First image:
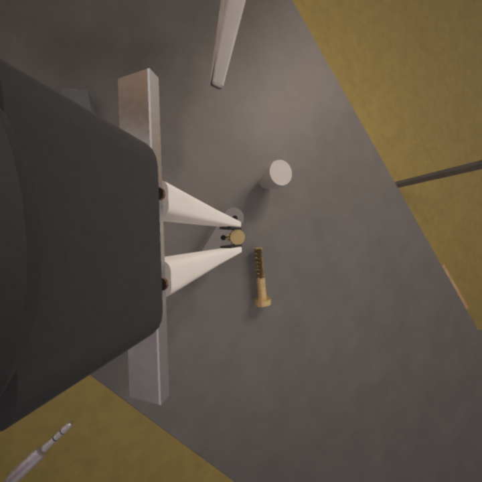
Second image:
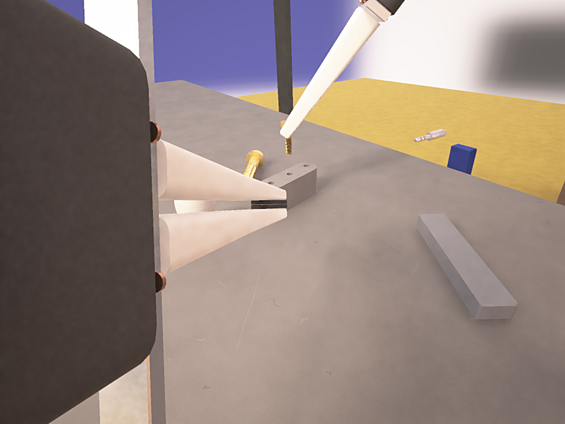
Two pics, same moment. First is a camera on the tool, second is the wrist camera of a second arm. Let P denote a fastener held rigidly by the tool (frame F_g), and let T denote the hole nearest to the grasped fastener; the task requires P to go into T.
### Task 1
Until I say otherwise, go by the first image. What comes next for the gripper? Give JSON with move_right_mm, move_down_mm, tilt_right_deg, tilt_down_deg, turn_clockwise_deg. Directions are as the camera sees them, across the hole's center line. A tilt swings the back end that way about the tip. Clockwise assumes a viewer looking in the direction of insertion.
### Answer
{"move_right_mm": 0.0, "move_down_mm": 0.0, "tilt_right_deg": 0, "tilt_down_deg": 0, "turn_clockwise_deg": 0}
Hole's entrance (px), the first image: (223, 237)
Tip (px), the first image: (228, 237)
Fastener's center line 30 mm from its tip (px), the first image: (237, 237)
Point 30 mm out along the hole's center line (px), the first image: (230, 237)
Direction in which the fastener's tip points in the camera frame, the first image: [-0.33, 0.00, 0.94]
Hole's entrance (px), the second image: (289, 173)
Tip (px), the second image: (289, 153)
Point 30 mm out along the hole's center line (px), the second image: (288, 144)
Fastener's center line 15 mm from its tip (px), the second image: (288, 138)
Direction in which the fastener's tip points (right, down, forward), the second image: [0.04, 0.87, 0.49]
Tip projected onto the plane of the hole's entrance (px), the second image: (289, 173)
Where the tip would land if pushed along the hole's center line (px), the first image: (223, 237)
